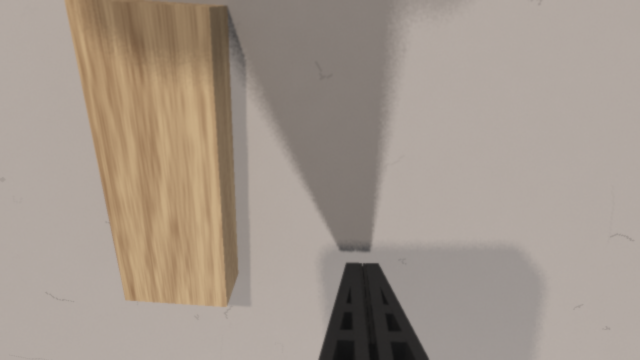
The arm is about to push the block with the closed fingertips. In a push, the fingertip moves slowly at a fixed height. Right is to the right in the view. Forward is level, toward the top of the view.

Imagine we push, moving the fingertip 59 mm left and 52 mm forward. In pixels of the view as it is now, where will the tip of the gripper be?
[135, 104]

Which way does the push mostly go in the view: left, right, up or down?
left

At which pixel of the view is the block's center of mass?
[171, 167]

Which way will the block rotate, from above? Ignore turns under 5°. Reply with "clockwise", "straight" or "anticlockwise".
anticlockwise
